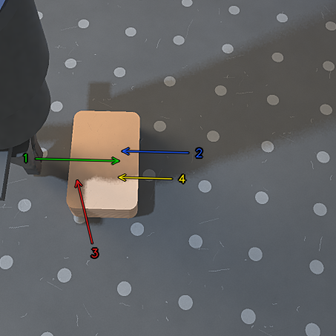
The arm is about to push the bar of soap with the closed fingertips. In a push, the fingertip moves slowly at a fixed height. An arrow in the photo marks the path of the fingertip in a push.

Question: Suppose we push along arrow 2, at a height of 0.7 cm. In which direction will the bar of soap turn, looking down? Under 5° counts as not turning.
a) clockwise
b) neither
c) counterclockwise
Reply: c
